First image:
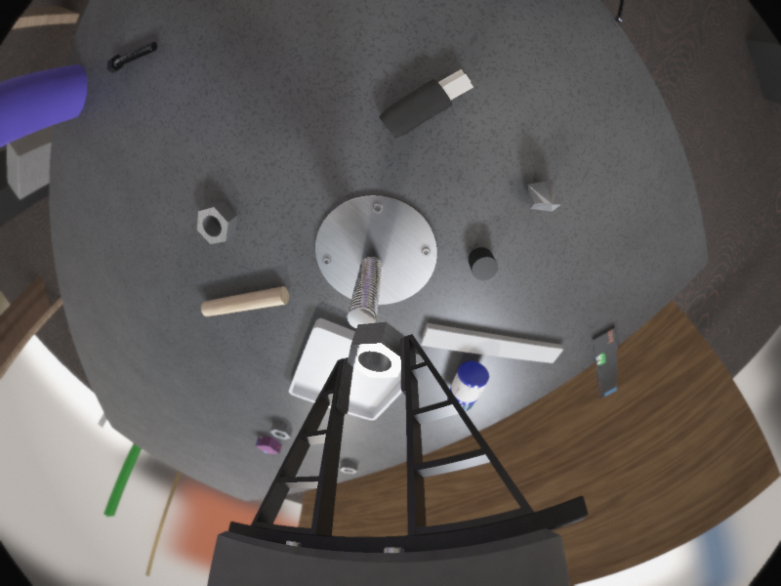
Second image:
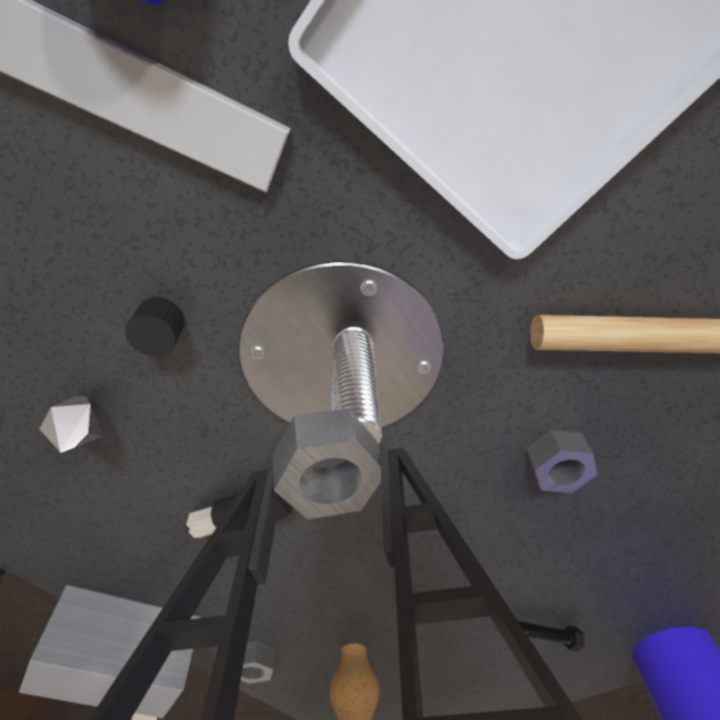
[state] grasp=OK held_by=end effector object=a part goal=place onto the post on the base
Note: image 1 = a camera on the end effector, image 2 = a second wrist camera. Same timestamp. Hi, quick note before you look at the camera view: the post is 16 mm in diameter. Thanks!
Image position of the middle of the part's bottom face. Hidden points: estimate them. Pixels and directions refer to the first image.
(380, 340)
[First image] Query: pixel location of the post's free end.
(361, 319)
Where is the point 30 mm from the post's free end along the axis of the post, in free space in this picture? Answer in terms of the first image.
(353, 363)
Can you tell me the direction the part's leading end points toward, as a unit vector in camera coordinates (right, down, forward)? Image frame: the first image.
[0.17, -0.63, 0.76]
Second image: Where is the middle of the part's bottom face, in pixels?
(325, 446)
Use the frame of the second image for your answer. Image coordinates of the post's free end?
(356, 438)
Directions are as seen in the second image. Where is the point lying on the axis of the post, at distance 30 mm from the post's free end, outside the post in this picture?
(358, 518)
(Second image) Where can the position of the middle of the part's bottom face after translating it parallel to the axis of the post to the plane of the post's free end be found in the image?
(326, 421)
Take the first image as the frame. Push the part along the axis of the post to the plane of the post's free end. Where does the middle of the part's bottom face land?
(381, 326)
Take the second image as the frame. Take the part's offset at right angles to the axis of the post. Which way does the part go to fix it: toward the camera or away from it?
Away from the camera, 6.8 mm.
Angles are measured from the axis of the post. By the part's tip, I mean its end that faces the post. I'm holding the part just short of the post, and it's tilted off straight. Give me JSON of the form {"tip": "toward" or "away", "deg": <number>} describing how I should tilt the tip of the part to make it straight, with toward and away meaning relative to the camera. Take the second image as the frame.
{"tip": "toward", "deg": 2}
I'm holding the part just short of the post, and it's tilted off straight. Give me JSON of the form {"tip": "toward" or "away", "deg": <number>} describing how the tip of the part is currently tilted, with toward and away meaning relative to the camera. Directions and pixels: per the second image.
{"tip": "away", "deg": 2}
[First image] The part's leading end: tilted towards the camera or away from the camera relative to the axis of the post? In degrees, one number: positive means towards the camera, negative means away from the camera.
5
